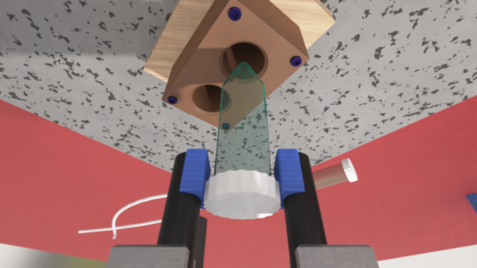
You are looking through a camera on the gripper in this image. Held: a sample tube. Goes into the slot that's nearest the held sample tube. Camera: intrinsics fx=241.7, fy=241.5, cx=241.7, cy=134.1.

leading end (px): x=243, y=66
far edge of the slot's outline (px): x=243, y=81
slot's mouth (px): x=243, y=63
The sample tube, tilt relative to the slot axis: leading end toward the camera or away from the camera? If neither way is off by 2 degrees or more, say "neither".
toward
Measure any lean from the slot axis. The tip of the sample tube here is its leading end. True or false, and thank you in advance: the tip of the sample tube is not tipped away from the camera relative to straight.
True
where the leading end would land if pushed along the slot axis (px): x=243, y=65
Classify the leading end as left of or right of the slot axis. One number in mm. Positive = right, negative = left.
0
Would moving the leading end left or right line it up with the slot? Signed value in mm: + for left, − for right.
0
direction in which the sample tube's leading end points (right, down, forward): [0.01, -0.80, 0.60]
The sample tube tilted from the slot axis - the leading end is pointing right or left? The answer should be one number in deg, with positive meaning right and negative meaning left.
1
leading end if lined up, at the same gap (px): x=243, y=64
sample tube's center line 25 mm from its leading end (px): x=243, y=96
